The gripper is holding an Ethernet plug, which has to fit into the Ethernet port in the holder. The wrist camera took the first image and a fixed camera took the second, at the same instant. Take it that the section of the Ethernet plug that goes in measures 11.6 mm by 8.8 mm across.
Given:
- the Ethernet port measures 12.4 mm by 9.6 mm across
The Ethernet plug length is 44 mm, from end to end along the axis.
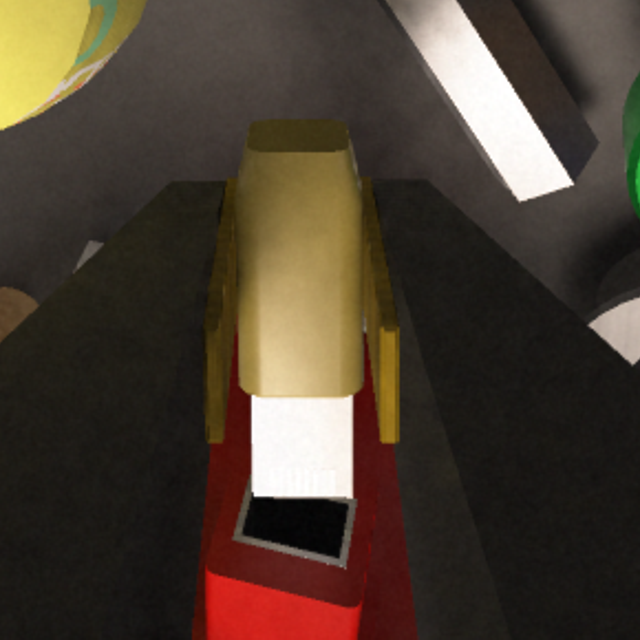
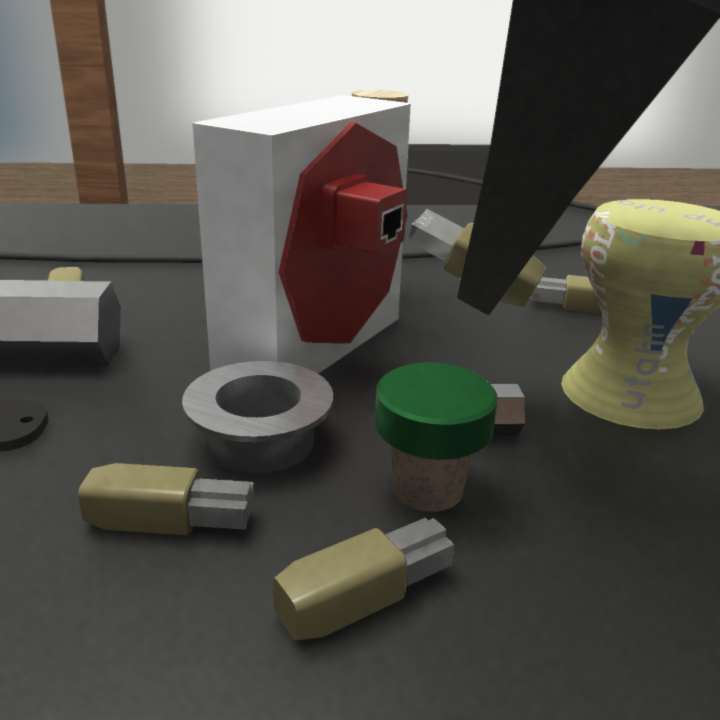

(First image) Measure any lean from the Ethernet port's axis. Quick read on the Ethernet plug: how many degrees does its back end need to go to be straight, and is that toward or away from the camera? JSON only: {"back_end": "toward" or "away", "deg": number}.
{"back_end": "toward", "deg": 20}
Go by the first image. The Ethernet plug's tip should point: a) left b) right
a
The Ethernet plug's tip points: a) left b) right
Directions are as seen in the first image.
b
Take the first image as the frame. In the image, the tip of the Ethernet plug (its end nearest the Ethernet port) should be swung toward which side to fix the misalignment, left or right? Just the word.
left
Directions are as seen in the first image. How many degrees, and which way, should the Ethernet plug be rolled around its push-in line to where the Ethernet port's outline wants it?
11° clockwise.
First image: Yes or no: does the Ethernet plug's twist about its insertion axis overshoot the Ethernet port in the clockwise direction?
No
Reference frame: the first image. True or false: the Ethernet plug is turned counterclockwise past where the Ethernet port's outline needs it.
True
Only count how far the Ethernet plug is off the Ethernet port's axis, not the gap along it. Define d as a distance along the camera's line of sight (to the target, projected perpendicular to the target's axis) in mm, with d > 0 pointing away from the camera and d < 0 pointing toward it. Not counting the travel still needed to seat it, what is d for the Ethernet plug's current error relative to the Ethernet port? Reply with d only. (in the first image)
-1
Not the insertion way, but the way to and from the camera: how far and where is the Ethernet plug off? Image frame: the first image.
1 mm too close to the camera
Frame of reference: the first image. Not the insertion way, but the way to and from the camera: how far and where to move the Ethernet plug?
1 mm farther from the camera
